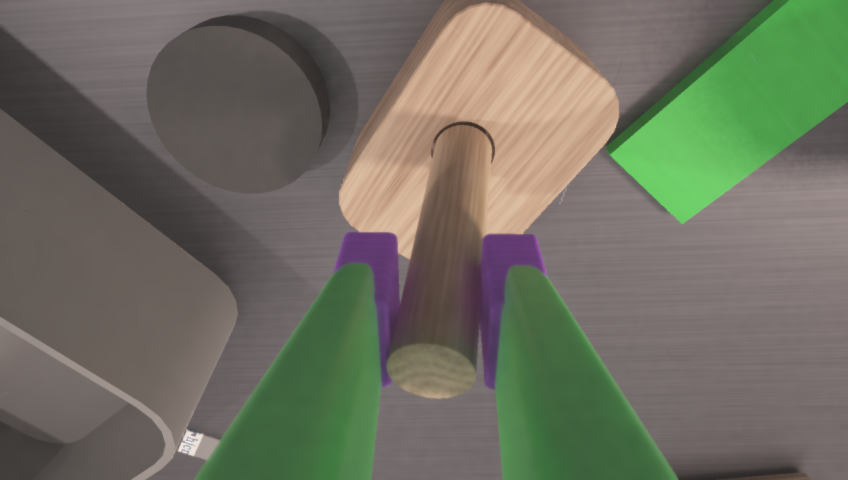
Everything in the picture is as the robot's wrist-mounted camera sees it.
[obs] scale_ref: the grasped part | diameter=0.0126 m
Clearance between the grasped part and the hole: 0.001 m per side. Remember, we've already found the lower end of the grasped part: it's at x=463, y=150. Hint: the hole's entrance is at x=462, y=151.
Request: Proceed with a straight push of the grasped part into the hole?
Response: No. Tilt the grasped part's tail end 7° right and 7° to the near side, pivoting on its tip. Shift the grasped part 1.4 mm to the far side. Then slide it straight in.
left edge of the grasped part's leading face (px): x=435, y=151
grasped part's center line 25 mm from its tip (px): x=452, y=221
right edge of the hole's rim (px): x=495, y=149
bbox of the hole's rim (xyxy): [431, 121, 495, 180]
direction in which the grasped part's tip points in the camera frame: [0.13, -0.65, 0.75]
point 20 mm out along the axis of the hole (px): x=466, y=194
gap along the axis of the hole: 2.3 mm
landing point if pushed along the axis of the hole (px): x=462, y=146
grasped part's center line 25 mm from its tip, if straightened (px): x=467, y=207
